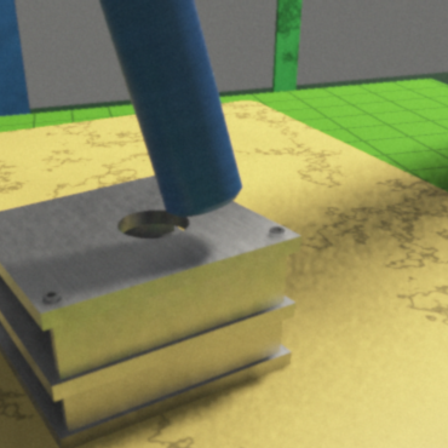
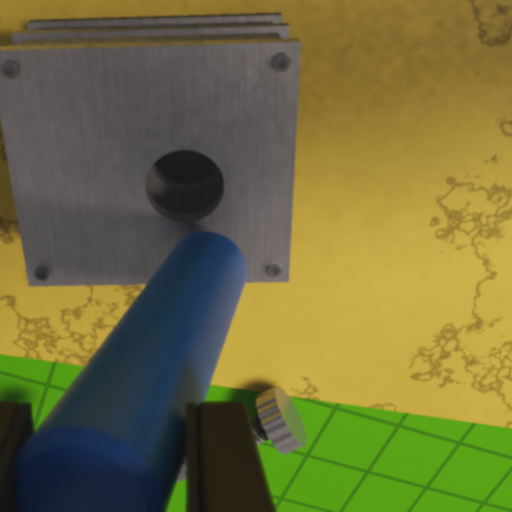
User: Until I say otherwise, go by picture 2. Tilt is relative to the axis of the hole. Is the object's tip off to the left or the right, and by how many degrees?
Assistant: The right, 11°
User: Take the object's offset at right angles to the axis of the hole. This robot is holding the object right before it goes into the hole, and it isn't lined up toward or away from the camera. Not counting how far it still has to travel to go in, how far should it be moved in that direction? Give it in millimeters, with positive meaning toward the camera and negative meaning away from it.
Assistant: +22 mm
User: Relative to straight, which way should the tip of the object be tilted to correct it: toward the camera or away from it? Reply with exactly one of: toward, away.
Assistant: toward
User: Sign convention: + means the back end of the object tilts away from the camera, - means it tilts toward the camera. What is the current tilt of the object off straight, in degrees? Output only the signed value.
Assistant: -12
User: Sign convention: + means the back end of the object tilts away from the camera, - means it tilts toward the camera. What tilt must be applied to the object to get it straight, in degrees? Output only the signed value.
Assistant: +12
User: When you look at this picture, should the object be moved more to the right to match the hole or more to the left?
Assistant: left
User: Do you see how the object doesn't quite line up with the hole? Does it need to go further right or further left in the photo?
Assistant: It needs to go further left.
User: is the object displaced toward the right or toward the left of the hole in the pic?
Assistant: toward the right
